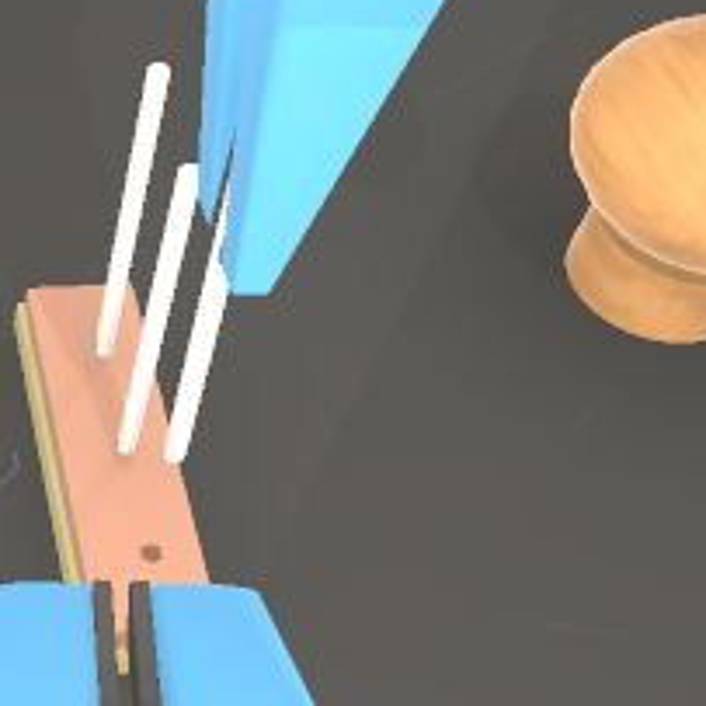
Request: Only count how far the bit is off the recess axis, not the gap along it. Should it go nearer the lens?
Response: Yes
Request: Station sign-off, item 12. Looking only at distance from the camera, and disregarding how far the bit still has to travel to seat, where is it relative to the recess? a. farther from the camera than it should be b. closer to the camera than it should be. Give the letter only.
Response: a
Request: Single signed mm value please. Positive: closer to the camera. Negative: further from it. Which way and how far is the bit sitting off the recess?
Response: -1
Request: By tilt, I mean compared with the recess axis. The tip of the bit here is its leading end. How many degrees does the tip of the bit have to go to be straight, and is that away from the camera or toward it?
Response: 3°, toward the camera
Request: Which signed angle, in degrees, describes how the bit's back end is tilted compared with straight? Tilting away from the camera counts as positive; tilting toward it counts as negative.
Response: -3°
